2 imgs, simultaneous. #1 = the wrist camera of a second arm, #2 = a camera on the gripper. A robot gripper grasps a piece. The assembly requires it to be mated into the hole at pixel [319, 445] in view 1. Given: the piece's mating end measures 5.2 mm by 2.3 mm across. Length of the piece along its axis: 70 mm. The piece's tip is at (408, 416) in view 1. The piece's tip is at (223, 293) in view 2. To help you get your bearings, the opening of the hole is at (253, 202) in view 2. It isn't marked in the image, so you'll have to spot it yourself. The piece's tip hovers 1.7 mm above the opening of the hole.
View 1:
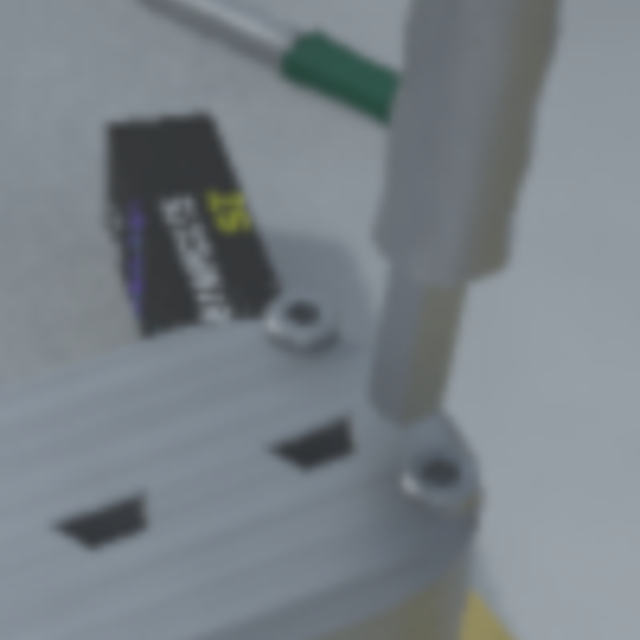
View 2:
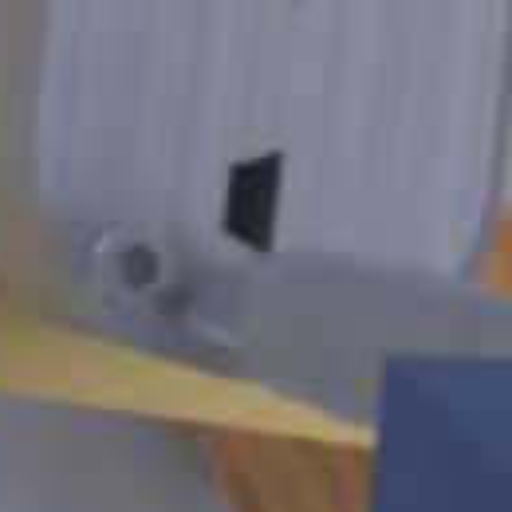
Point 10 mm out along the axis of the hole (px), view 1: (330, 318)
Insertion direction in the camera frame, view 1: [-0.09, 0.65, 0.76]
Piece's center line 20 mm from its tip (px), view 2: (369, 342)
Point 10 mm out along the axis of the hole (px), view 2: (329, 212)
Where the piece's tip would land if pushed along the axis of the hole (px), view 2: (211, 290)
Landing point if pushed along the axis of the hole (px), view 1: (406, 436)

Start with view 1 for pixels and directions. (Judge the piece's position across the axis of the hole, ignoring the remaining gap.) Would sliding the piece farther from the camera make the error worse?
Yes

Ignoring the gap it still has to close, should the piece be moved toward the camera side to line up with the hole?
Yes

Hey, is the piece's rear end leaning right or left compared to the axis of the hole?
Right

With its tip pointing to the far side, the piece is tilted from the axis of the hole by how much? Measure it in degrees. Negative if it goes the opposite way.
0.5

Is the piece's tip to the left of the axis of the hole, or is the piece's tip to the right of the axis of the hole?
Right

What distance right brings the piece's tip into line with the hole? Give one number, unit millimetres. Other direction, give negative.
-5.2

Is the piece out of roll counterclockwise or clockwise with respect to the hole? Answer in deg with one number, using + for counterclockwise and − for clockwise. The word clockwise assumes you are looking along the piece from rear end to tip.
1.0

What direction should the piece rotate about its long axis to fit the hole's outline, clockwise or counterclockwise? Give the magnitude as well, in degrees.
Clockwise, 1.0°
